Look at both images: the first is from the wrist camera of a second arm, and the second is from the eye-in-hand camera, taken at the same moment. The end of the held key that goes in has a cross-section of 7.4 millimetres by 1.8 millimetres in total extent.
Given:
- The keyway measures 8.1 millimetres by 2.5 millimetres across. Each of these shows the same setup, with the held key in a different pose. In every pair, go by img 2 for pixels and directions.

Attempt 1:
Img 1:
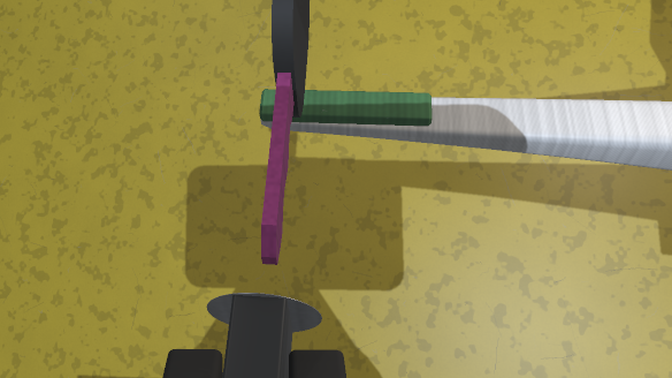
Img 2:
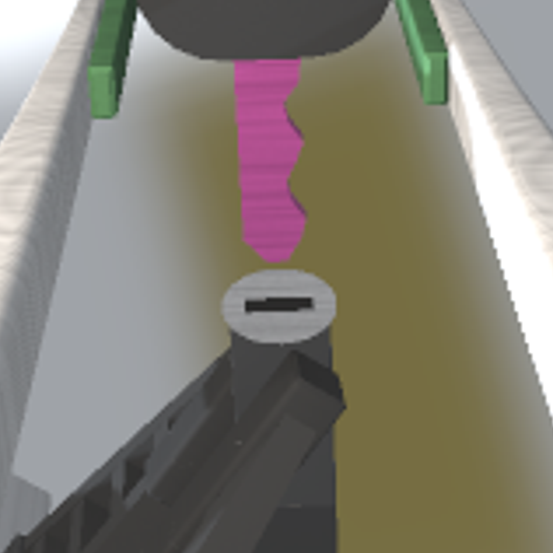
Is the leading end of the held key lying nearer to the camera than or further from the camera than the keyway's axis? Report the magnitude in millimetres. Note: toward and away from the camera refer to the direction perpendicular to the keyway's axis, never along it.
0.0 mm

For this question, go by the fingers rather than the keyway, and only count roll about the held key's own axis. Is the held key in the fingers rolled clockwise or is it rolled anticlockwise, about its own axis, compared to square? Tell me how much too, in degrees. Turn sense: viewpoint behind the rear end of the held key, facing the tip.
0 degrees

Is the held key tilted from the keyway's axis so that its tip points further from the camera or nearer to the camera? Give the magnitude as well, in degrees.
0 degrees
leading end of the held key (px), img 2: x=277, y=256
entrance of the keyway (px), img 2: x=279, y=304

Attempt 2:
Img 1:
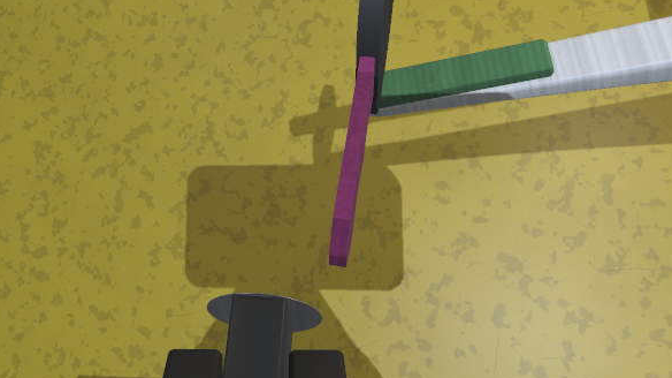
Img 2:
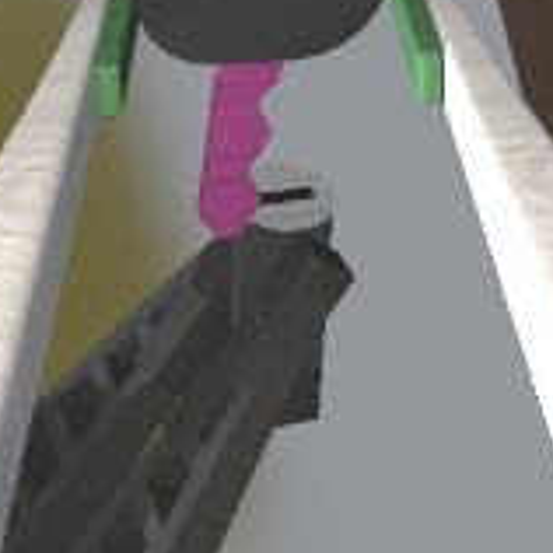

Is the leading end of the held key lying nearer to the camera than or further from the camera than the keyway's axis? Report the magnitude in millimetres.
nearer, 11.0 mm

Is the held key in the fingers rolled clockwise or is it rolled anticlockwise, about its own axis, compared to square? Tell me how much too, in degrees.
anticlockwise, 14 degrees

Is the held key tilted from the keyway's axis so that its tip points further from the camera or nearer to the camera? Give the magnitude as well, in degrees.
further, 5 degrees
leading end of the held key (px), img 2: x=226, y=231
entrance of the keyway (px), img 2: x=284, y=196

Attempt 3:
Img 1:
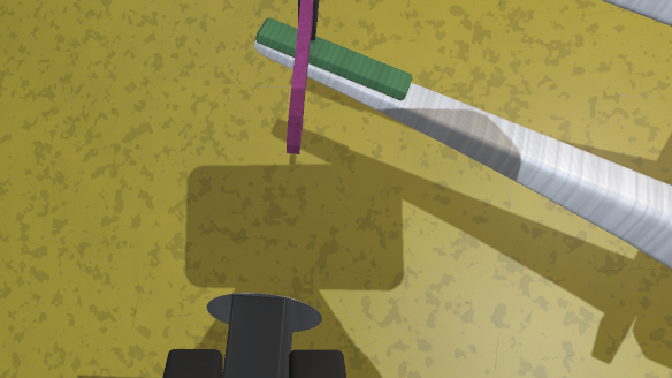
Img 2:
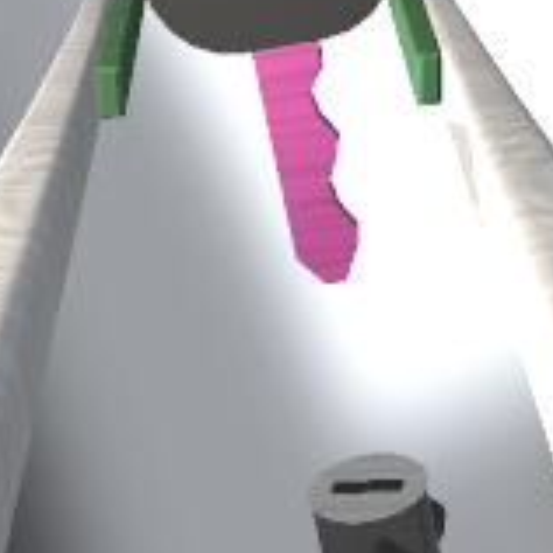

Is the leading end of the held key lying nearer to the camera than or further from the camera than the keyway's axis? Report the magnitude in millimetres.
nearer, 2.0 mm

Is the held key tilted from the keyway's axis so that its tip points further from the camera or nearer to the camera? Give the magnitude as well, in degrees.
further, 1 degree
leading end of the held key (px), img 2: x=337, y=279
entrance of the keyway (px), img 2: x=367, y=486

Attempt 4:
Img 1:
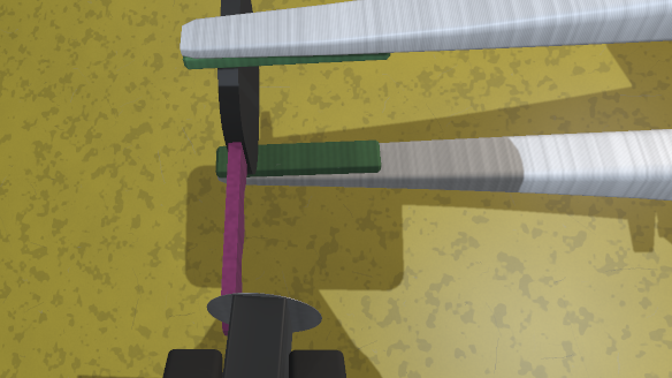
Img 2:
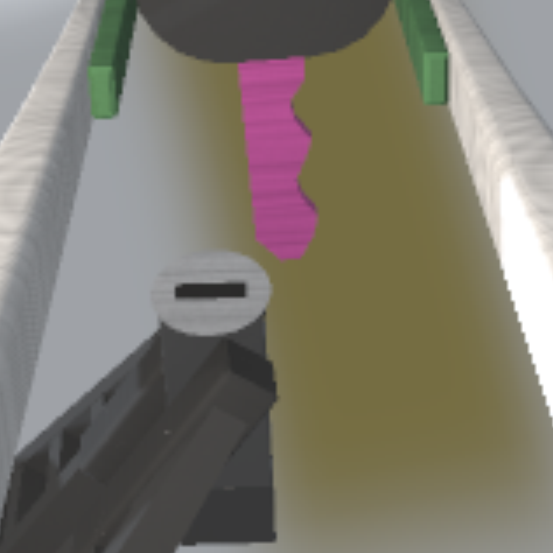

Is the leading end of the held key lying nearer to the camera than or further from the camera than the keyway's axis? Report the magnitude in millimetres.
further, 4.9 mm

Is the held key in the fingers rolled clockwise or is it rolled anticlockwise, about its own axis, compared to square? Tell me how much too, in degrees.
0 degrees

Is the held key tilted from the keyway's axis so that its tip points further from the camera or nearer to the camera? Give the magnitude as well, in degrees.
nearer, 4 degrees
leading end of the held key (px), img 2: x=290, y=254
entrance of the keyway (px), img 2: x=210, y=291
